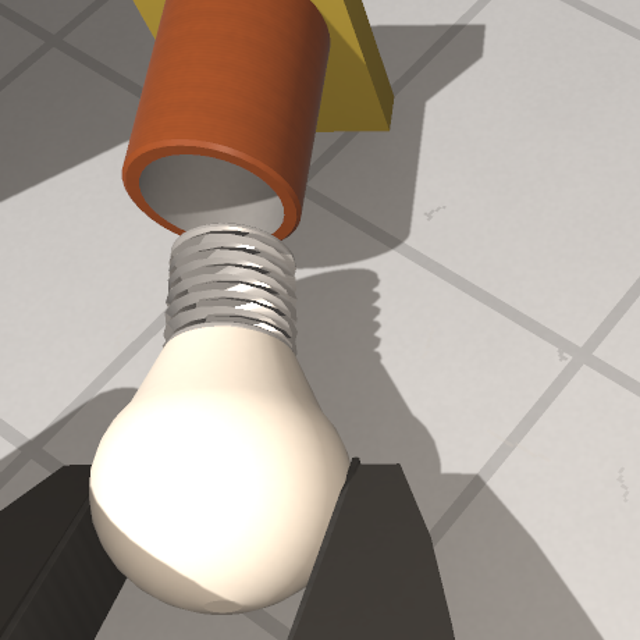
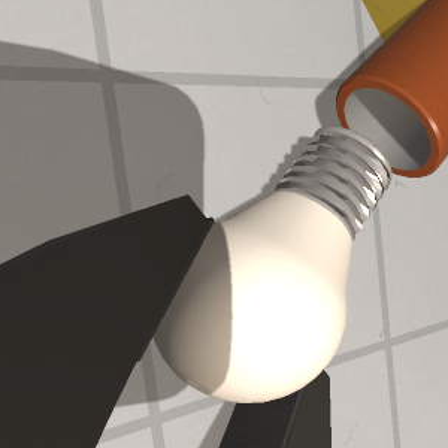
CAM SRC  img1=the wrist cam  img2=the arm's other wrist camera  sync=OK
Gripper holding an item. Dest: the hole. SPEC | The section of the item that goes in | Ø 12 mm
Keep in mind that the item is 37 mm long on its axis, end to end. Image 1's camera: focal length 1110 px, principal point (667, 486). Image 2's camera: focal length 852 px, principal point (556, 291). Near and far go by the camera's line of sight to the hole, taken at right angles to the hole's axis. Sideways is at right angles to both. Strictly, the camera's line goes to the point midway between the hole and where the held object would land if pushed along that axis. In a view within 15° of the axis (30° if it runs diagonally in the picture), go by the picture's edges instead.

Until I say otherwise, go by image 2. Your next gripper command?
Swing the item's tail end 7° left and 4° toward the camera, pivoting on its leading end. Move the item 1 mm right and 4 mm toward the camera. Then push it straight in.
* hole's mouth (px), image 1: (213, 200)
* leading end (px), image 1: (234, 257)
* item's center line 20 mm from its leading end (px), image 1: (228, 436)
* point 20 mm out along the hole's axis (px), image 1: (174, 380)
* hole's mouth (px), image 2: (387, 130)
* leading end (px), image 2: (354, 156)
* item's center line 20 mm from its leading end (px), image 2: (276, 272)
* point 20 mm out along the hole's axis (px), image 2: (299, 229)
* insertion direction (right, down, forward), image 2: [0.41, -0.70, 0.59]
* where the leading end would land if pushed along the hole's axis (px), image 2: (369, 139)
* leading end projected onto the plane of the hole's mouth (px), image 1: (240, 226)
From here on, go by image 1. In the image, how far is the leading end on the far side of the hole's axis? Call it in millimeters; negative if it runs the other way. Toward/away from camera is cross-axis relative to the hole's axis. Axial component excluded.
3
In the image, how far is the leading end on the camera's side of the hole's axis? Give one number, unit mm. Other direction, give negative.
-3
